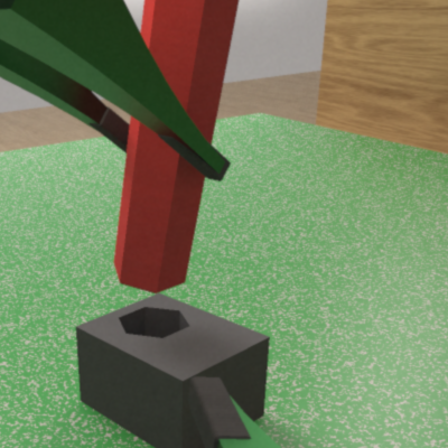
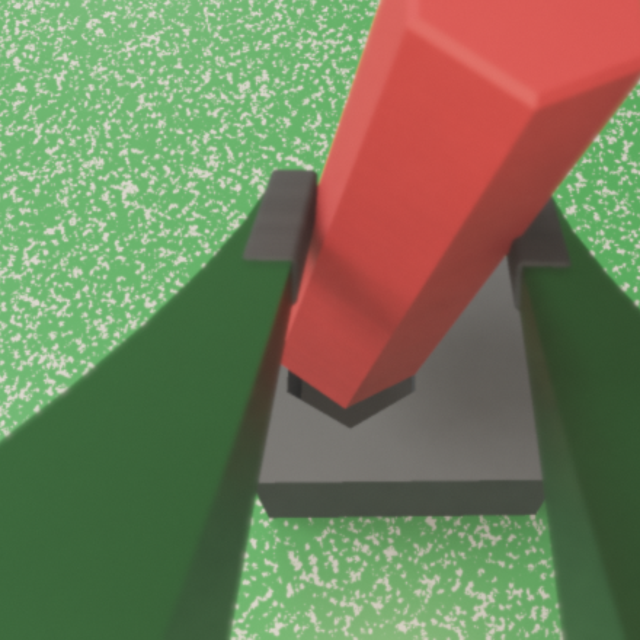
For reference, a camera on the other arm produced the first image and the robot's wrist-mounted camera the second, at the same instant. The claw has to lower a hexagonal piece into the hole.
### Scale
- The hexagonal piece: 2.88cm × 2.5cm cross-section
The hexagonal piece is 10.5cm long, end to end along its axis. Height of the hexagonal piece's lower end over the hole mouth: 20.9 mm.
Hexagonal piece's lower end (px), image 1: (148, 274)
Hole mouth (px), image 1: (153, 321)
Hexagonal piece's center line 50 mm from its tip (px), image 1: (167, 148)
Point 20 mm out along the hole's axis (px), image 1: (153, 274)
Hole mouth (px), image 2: (351, 355)
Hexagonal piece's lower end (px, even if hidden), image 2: (348, 331)
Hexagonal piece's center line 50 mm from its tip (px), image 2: (409, 215)
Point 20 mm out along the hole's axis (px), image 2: (348, 320)
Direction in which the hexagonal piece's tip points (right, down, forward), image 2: [-0.23, 0.50, 0.83]
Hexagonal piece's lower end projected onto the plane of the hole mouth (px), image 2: (352, 367)
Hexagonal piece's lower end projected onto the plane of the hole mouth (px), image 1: (149, 323)
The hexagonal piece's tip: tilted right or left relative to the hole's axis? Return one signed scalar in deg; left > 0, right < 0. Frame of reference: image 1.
8
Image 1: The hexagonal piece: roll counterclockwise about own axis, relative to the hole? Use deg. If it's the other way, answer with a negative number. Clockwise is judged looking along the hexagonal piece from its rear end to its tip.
-2
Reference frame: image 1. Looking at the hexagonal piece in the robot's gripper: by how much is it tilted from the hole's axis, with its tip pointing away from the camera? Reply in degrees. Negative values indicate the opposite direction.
9
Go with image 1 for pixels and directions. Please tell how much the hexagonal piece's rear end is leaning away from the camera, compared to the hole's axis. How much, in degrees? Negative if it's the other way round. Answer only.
-9
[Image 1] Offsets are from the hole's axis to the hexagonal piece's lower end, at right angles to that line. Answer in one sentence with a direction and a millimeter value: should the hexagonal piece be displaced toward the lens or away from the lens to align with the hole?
It should be displaced 1.8 mm away from the lens.
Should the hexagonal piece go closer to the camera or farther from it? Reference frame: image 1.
Farther
